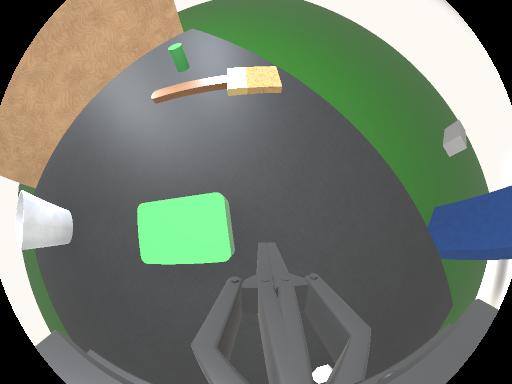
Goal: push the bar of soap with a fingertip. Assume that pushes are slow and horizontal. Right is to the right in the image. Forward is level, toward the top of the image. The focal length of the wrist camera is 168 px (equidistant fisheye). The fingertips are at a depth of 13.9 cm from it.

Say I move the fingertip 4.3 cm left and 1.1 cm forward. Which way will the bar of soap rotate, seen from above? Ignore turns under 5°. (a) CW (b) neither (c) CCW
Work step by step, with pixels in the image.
The push goes from (266, 252) to (216, 238).
In the image, it goes mostly left.
The center of mass is at (183, 231).
The push's line passes through the center of mass.
Pushing left, through the center of mass, slides it with almost no turn.
Answer: b

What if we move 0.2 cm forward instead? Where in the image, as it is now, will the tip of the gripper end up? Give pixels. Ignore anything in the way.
(266, 249)
